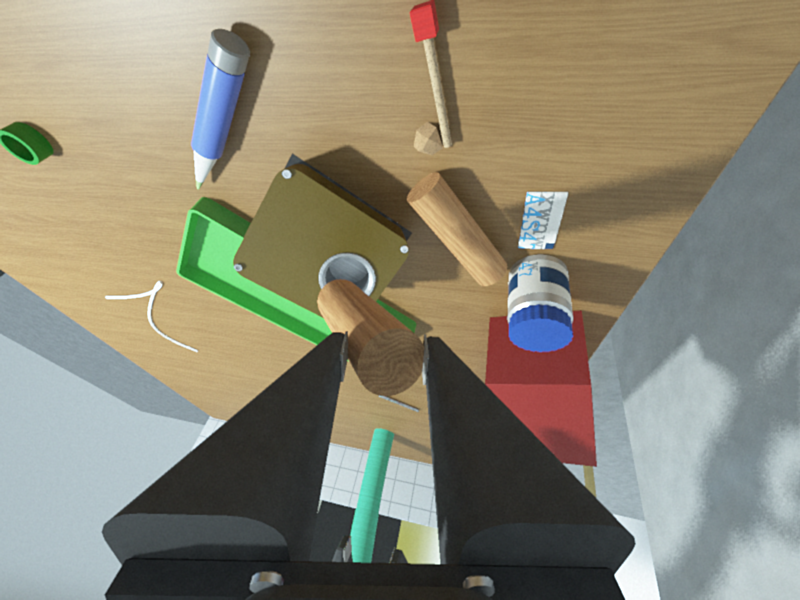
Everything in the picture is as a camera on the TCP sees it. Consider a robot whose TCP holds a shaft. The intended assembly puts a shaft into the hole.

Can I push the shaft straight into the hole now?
No. Tilt the shaft's rear end 14° left and 13° away from the camera, pivoting on its tip. Move the shaft 3 mm right and 5 mm away from the camera. Then slide it straight in.
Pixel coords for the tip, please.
(340, 300)
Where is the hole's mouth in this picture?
(347, 279)
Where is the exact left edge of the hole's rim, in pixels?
(325, 276)
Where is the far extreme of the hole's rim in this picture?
(344, 299)
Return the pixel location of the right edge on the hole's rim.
(369, 282)
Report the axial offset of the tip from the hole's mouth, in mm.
44
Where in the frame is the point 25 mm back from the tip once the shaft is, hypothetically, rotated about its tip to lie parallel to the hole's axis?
(337, 322)
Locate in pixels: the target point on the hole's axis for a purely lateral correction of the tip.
(344, 308)
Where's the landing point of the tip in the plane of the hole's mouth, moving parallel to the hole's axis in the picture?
(344, 273)
